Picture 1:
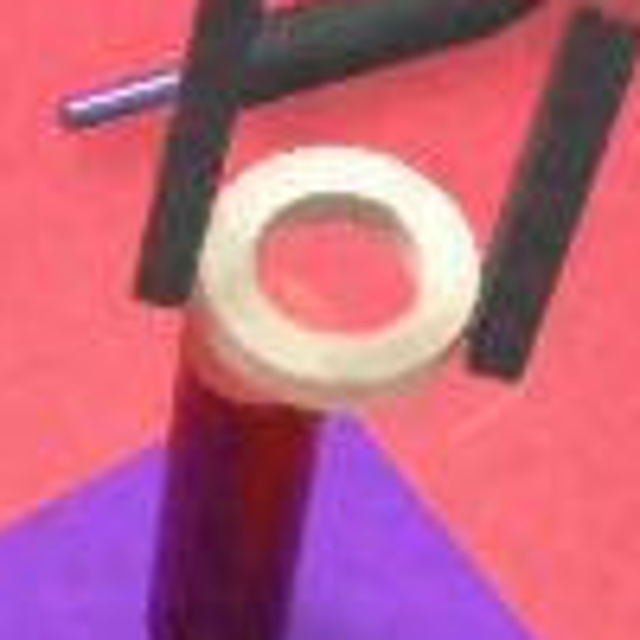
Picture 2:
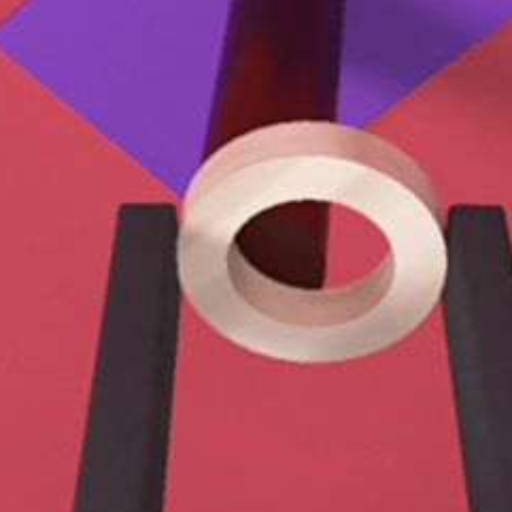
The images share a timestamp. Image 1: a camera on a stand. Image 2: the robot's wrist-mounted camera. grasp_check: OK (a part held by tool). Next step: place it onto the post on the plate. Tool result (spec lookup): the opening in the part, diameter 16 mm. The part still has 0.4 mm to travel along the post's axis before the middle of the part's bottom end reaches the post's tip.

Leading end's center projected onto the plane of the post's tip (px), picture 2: (313, 226)
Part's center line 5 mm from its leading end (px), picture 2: (311, 262)
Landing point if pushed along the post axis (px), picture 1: (332, 297)
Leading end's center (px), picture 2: (313, 228)
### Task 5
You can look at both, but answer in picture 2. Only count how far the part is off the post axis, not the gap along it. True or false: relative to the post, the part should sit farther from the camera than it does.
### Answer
True
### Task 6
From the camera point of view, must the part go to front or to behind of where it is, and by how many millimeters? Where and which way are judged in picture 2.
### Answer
To behind, 6.1 mm
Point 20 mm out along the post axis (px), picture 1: (277, 215)
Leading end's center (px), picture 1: (332, 295)
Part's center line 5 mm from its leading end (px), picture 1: (338, 265)
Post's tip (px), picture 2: (254, 267)
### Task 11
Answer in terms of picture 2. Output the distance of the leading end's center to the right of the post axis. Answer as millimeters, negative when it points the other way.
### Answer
5.4
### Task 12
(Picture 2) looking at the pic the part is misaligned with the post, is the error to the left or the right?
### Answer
to the right
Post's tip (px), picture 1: (259, 337)
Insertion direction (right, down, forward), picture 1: [-0.02, 0.56, 0.83]
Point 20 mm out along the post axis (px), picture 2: (234, 414)
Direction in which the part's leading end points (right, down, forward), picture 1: [-0.04, 0.56, 0.83]
